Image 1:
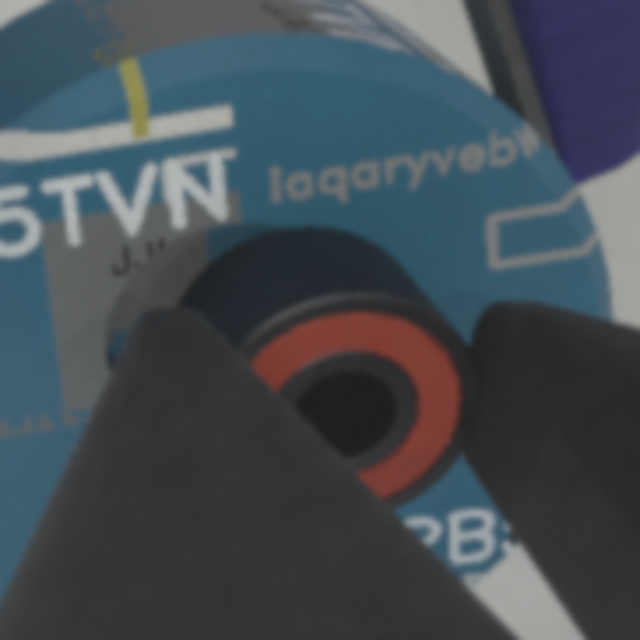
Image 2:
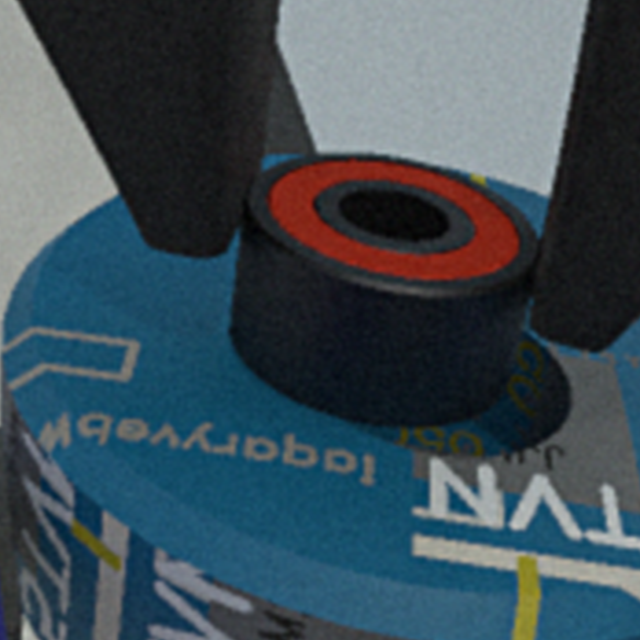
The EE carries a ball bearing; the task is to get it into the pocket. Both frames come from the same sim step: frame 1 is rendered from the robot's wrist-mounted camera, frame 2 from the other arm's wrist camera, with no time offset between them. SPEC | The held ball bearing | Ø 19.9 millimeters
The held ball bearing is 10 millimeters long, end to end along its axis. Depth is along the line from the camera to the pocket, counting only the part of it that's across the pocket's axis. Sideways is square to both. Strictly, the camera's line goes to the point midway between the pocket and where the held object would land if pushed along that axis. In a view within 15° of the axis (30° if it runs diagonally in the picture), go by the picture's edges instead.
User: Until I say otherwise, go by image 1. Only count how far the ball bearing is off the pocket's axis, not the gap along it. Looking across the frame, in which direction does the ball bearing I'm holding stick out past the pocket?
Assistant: To the right.
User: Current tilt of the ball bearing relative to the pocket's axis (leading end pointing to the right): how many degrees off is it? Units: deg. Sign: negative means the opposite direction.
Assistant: 1
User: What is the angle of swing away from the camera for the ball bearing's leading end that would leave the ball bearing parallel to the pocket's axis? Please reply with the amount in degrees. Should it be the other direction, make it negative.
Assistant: 1
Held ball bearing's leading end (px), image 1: [293, 338]
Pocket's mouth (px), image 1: [231, 336]
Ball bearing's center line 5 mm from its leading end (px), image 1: [318, 375]
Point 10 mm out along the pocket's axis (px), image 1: [278, 410]
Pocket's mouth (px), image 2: [432, 367]
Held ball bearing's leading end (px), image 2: [371, 343]
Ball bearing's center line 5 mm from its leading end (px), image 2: [383, 279]
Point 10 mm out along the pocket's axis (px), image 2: [459, 239]
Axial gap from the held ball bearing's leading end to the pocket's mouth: 0.9 mm
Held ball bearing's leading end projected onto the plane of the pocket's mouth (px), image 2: [369, 354]
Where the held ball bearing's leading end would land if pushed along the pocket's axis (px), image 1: [289, 332]
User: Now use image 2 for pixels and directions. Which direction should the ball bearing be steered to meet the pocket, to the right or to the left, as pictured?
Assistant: It should be steered to the right.
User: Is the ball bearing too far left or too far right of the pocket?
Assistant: left
